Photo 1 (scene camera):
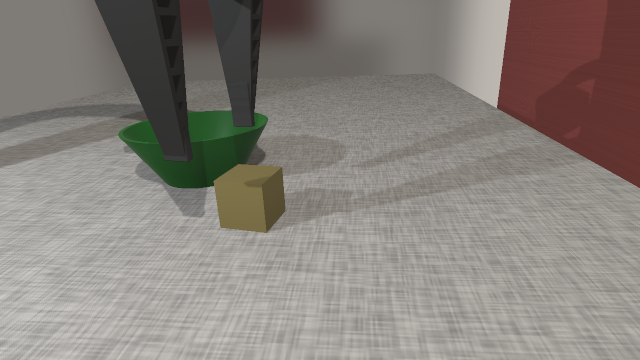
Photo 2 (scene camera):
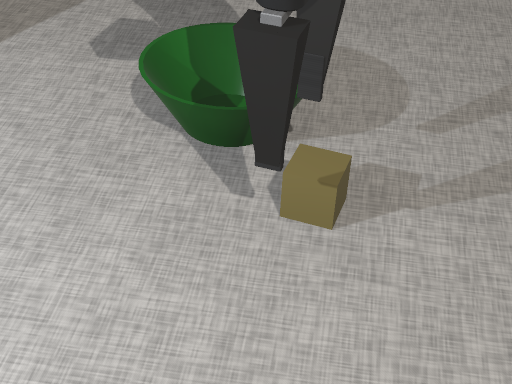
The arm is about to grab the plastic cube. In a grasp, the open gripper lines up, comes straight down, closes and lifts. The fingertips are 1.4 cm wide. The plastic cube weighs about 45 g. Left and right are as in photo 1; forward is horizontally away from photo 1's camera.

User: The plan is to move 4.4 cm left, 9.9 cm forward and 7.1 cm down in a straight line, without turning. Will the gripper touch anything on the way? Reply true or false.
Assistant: true
